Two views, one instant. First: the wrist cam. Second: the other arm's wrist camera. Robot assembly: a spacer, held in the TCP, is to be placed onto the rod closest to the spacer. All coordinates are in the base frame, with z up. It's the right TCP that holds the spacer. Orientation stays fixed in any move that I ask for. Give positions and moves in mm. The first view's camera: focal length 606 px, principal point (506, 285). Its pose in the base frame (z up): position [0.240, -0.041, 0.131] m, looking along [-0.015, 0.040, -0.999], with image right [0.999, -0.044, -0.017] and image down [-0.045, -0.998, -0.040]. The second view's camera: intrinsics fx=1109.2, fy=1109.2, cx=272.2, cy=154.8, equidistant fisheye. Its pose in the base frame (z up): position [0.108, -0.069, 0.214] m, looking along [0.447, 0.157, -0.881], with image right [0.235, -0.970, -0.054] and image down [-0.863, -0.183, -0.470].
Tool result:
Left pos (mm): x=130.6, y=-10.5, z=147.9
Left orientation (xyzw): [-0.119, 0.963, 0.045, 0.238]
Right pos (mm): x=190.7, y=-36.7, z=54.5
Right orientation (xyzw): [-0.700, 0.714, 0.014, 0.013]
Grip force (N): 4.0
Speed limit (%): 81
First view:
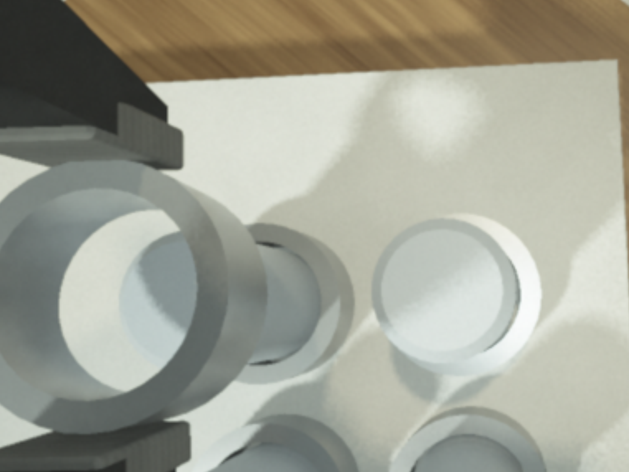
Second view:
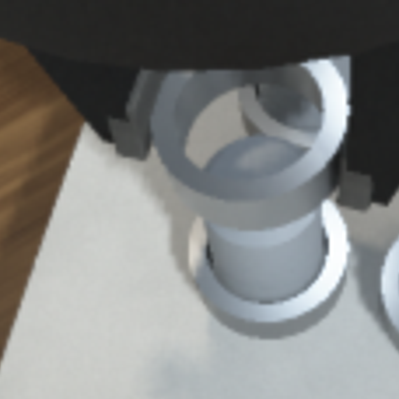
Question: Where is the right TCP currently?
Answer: x=190.7, y=-36.7, z=54.5
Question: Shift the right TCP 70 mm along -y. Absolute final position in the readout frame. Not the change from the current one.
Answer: x=190.7, y=-106.7, z=54.5
